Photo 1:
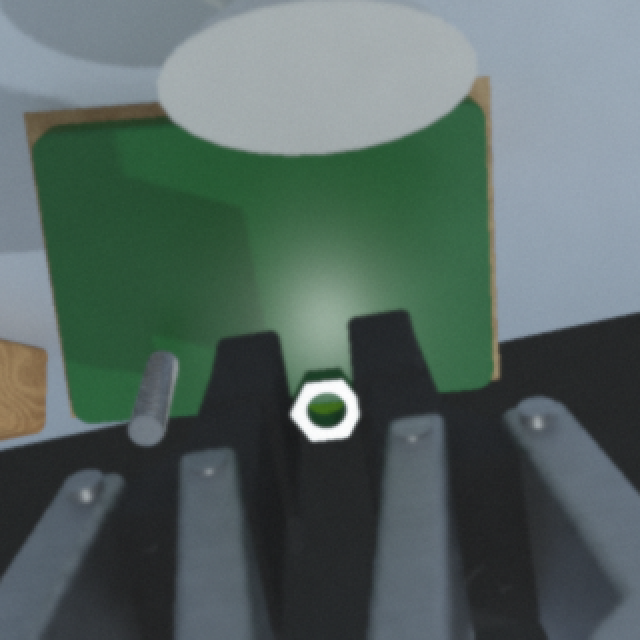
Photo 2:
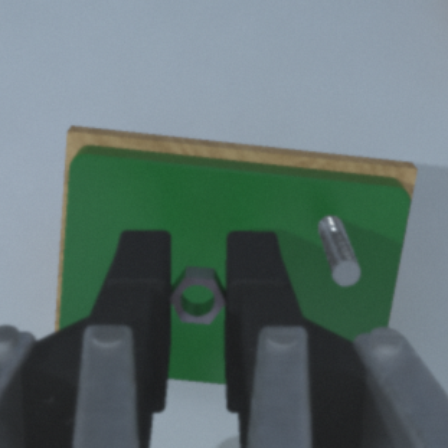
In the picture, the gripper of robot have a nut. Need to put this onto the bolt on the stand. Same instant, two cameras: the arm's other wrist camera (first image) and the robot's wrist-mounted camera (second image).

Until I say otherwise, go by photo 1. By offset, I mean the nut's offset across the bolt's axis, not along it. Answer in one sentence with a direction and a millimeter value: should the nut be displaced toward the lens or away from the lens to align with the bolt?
It should be displaced 10.3 mm away from the lens.
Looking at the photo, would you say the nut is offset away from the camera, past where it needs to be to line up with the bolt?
No
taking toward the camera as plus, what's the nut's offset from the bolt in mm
+10.3 mm
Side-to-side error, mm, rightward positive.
28.4 mm
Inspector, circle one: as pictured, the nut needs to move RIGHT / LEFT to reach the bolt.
Left
